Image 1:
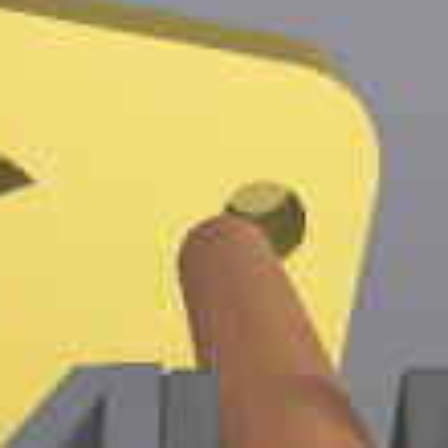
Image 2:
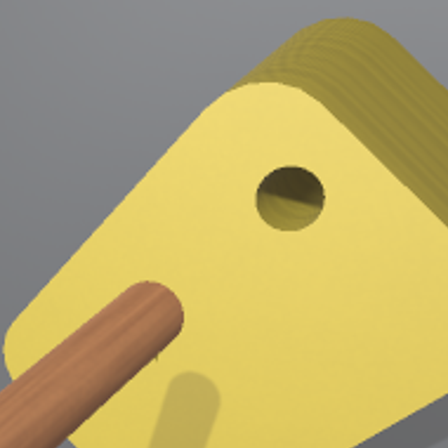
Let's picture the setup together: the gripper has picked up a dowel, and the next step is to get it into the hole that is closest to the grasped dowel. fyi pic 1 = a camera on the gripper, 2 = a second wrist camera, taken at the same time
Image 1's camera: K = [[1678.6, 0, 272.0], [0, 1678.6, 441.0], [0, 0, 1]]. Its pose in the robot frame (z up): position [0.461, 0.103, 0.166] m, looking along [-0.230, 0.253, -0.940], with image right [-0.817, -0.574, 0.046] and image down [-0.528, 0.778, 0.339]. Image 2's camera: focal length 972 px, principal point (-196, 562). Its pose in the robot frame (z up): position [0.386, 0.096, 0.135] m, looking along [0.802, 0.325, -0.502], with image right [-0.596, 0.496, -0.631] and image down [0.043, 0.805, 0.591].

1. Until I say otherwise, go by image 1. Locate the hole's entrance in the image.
(263, 222)
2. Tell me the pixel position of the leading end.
(226, 263)
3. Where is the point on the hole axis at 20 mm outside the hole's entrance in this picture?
(274, 280)
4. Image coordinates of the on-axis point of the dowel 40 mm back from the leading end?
(281, 420)
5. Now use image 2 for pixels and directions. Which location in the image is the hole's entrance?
(289, 199)
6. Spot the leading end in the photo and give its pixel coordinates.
(150, 314)
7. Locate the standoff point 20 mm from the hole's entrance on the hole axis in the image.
(214, 279)
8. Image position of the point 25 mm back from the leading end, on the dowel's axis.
(19, 427)
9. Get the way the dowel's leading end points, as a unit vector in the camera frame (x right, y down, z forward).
[0.65, -0.54, 0.53]
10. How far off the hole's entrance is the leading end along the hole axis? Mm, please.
25.4 mm
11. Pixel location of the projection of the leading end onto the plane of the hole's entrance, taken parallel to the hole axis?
(249, 212)
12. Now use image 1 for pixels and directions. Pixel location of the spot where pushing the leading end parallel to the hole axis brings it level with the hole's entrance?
(220, 192)
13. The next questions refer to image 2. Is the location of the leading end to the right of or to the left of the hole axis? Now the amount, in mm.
left, 3.5 mm
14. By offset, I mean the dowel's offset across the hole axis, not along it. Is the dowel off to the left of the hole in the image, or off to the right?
It's off to the left.
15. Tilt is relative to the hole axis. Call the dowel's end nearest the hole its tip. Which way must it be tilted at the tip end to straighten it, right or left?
left
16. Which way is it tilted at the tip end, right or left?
right
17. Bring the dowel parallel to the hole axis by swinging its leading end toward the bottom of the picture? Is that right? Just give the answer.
no
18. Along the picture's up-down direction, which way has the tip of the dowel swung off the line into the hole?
Downward
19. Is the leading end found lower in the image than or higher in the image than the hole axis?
lower
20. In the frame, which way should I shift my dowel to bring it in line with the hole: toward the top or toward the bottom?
top
